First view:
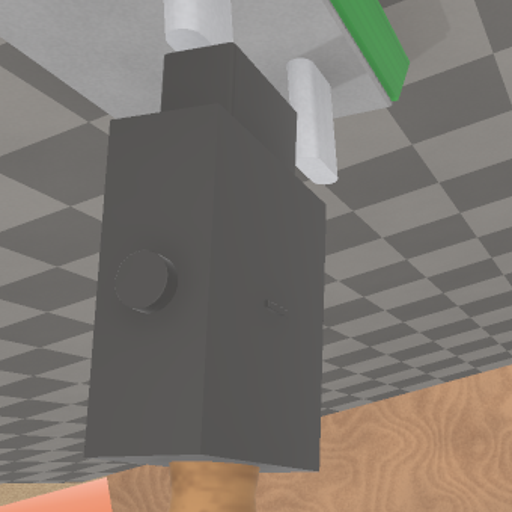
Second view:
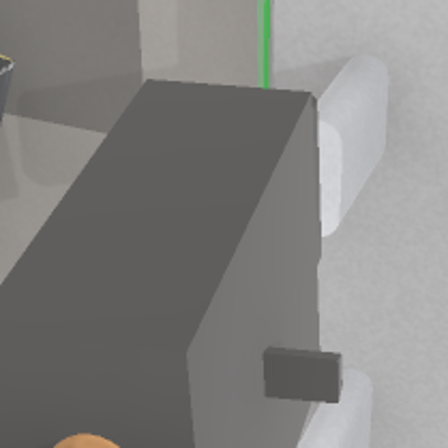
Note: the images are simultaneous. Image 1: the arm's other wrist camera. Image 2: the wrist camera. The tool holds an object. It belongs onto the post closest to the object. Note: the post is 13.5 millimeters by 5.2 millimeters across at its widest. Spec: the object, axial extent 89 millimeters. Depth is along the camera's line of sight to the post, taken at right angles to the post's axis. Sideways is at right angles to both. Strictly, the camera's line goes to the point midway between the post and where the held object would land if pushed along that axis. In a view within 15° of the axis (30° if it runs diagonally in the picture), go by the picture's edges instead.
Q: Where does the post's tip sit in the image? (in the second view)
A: (316, 179)

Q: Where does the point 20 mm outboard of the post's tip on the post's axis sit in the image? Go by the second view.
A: (255, 268)

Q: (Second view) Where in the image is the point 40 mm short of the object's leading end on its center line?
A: (154, 408)

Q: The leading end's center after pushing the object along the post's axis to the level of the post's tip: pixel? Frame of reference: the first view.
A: (233, 57)

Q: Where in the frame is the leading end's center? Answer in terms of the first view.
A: (235, 85)

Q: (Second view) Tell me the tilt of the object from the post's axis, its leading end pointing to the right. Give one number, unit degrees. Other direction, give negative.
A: -6

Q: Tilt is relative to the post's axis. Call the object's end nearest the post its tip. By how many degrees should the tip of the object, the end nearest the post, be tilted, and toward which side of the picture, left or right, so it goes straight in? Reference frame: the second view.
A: 6° to the right

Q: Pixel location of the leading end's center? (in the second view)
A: (268, 174)

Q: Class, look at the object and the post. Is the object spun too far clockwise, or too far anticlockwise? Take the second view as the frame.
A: anticlockwise

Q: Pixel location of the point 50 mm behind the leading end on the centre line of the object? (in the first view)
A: (217, 438)

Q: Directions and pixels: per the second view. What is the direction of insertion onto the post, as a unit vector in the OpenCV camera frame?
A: [0.18, -0.49, 0.86]

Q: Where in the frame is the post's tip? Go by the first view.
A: (201, 56)

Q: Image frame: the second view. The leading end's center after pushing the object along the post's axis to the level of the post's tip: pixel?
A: (281, 158)

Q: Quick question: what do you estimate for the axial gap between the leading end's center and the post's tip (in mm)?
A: 4.3 mm
